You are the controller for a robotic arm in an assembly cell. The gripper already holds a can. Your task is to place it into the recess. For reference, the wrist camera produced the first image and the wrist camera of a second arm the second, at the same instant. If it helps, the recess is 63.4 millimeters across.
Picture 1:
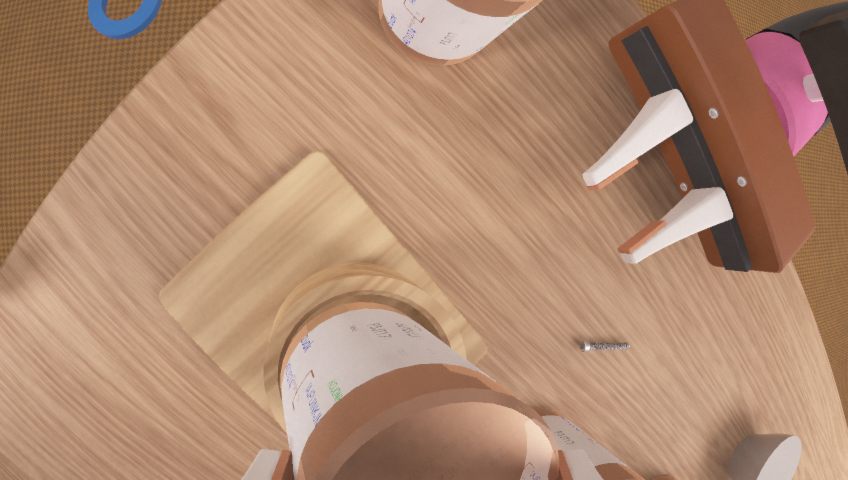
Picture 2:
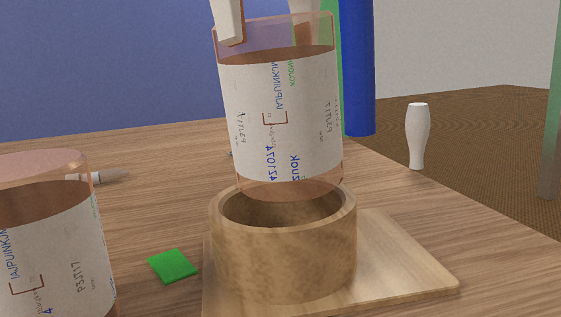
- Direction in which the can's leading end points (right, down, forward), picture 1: [-0.33, -0.08, 0.94]

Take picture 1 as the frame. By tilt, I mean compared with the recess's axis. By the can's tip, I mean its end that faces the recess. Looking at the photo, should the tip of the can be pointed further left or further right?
It should be pointed further right.
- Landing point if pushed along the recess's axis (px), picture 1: [356, 368]

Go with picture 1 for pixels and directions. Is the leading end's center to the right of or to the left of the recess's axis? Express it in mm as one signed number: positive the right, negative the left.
-2.9

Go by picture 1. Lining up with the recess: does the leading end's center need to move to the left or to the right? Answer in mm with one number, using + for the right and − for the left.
2.9
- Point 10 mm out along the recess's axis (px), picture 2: [280, 181]

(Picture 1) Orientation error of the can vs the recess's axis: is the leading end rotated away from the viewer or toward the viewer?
Toward

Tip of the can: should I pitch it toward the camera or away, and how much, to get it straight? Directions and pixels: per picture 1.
Away, 2°
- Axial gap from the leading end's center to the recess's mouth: 9.6 mm
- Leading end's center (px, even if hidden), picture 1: [359, 377]

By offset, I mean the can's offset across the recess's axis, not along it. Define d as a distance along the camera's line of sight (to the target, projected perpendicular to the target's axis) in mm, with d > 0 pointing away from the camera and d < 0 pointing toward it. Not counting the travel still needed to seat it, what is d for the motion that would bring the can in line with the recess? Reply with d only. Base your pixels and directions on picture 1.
5.0
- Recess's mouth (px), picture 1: [367, 377]
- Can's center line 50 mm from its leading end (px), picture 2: [279, 86]
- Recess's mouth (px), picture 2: [281, 198]
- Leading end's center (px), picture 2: [291, 180]
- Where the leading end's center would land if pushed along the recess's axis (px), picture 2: [292, 197]

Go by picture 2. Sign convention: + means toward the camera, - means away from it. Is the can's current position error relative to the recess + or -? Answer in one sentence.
The error is -.

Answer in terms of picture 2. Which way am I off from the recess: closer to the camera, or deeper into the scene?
Deeper into the scene.
